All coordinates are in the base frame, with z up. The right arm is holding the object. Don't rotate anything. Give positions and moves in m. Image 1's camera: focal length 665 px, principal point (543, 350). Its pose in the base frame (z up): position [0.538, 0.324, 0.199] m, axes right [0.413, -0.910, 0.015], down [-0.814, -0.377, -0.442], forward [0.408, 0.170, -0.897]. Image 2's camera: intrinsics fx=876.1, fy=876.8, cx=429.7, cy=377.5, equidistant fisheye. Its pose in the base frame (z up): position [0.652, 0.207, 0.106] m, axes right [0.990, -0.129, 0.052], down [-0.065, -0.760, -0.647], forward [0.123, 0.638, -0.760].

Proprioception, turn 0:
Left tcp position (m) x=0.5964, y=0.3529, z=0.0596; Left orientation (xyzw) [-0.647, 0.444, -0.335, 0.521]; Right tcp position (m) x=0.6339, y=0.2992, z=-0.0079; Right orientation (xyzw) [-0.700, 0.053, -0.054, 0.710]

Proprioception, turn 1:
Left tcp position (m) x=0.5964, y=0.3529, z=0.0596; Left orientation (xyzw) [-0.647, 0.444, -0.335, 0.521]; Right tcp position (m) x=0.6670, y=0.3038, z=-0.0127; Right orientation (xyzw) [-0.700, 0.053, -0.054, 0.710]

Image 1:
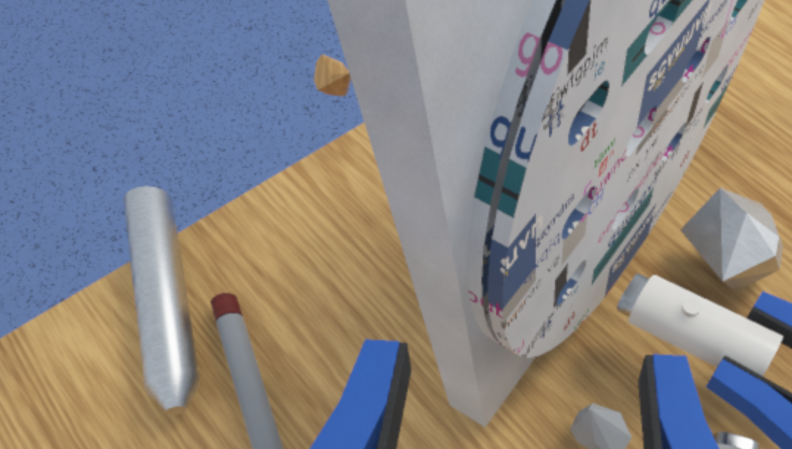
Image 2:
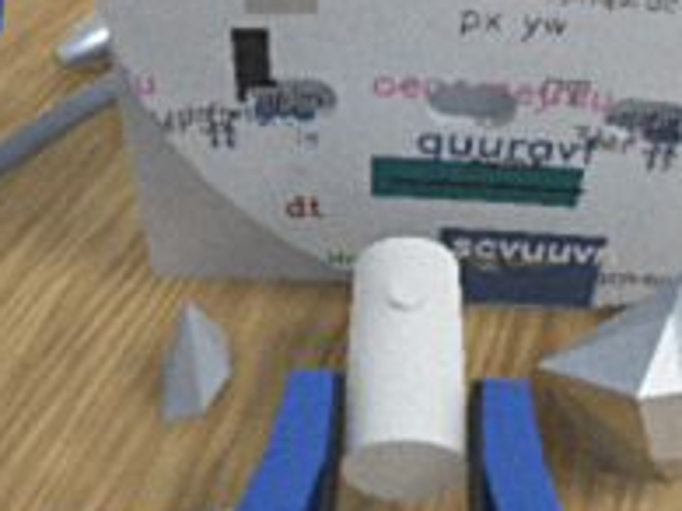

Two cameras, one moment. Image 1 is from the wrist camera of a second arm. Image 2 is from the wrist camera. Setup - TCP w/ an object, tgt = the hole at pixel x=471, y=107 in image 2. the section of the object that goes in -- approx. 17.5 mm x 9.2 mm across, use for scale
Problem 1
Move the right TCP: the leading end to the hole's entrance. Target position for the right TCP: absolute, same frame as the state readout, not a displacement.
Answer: x=0.6802, y=0.3134, z=0.0169
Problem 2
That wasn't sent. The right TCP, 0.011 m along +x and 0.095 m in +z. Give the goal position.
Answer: x=0.6780, y=0.3038, z=0.0823
